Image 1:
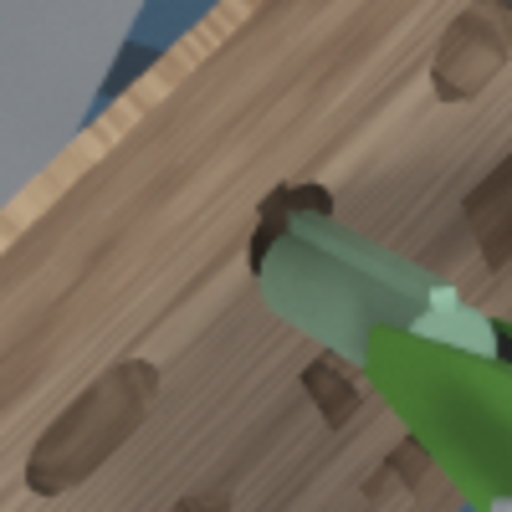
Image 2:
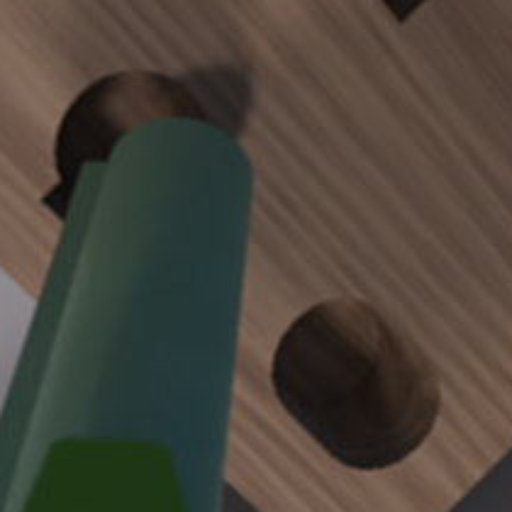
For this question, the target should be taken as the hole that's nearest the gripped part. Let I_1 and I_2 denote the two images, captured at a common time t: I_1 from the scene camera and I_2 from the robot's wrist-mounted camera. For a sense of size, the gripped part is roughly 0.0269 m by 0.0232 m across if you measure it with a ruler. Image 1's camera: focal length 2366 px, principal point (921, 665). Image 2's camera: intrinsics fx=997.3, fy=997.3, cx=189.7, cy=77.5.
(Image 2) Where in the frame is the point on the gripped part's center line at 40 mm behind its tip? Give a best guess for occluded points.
(141, 372)
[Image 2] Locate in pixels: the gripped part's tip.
(181, 172)
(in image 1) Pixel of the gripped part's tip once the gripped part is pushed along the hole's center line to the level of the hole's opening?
(278, 254)
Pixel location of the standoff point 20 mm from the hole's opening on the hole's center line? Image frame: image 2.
(162, 183)
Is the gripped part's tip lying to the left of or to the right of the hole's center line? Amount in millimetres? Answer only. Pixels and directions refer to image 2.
right, 5.9 mm
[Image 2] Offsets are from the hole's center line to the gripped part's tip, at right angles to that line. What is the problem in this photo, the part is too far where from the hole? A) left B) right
B
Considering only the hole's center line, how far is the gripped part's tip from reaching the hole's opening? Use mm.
8.6 mm
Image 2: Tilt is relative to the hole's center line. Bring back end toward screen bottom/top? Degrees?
Toward screen top, 22°
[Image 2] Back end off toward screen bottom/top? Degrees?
Toward screen bottom, 22°
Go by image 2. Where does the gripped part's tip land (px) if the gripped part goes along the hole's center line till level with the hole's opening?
(168, 157)
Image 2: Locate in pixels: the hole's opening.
(133, 148)
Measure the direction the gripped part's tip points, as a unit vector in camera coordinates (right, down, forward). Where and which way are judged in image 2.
[0.12, -0.55, 0.83]
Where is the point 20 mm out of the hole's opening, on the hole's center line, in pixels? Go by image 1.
(351, 278)
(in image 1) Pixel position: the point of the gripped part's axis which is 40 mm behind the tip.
(381, 318)
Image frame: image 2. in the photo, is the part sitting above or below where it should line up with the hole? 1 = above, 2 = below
2
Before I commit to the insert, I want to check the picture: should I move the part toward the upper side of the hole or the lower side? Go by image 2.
Move it toward the upper side in the picture.
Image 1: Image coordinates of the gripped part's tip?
(304, 274)
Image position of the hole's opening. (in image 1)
(290, 231)
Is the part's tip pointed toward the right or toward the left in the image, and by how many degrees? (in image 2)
Toward the right, 21°
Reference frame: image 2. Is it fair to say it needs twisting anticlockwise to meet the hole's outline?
Yes
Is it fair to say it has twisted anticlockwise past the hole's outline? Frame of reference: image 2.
No
